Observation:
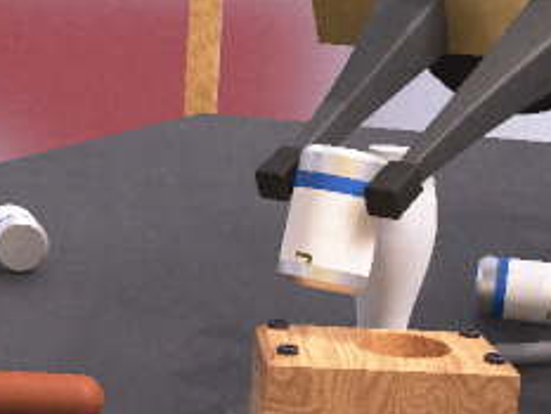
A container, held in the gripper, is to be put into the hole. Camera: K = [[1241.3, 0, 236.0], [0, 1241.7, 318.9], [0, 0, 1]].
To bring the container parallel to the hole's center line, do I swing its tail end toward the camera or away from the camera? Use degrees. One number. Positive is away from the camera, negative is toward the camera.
-12

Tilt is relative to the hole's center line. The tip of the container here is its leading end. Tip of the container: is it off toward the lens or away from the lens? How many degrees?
Toward the lens, 12°

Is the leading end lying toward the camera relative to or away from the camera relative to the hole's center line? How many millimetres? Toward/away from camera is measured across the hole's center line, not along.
Can't tell exactly from this view: somewhere between 7.0 mm away and 18.0 mm away. A closer look or another angle would help.

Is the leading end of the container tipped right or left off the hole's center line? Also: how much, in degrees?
left, 6°

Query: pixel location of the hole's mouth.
[401, 345]

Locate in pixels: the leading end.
[319, 287]

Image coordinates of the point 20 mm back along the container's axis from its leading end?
[334, 215]

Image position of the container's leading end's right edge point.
[357, 295]

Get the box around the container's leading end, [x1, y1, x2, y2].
[282, 280, 356, 295]

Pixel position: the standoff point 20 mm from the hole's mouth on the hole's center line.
[409, 271]

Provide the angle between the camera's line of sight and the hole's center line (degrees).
76°

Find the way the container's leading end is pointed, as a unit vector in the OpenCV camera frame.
[-0.20, 0.98, 0.05]

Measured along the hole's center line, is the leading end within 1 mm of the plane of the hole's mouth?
no

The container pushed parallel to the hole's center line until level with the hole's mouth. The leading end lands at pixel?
[316, 325]

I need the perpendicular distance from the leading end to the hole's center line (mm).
26.5 mm
